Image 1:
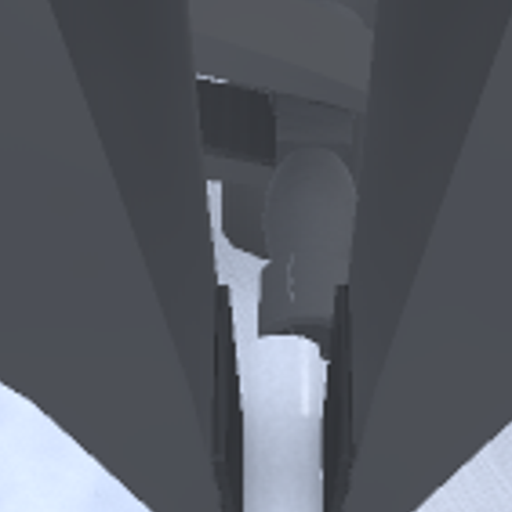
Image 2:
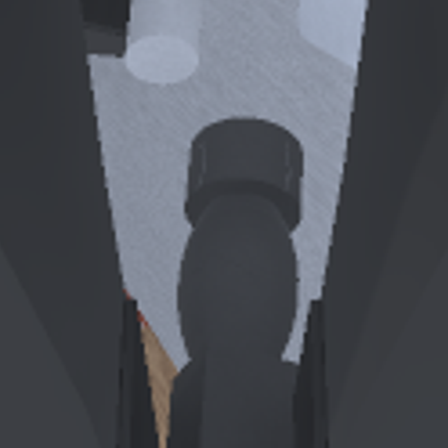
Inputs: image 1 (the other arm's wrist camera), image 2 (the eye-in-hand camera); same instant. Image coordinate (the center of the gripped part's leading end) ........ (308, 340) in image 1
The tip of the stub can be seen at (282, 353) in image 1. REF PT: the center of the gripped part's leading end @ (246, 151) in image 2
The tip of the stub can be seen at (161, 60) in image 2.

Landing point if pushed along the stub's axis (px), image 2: (246, 102)
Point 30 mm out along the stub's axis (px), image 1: (282, 168)

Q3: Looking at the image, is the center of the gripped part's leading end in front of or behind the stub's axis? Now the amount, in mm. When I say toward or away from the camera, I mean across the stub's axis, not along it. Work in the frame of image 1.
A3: Behind, 13 mm

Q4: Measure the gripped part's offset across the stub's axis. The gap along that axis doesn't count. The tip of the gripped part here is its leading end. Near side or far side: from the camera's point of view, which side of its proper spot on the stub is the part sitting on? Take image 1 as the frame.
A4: Far side
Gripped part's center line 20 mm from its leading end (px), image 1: (311, 224)

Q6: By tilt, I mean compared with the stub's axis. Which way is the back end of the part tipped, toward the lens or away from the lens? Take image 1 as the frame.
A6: Toward the lens

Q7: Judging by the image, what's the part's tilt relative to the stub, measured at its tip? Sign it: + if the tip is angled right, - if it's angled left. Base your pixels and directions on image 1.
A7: -2°

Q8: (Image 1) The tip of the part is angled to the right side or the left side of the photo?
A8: It is angled to the left side.
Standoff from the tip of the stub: 9 mm
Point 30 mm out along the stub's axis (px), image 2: (149, 242)
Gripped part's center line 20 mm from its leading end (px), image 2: (238, 278)
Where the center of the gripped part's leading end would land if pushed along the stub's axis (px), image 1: (309, 399)

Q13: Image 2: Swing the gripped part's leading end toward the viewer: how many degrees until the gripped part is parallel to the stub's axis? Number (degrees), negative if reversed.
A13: -1
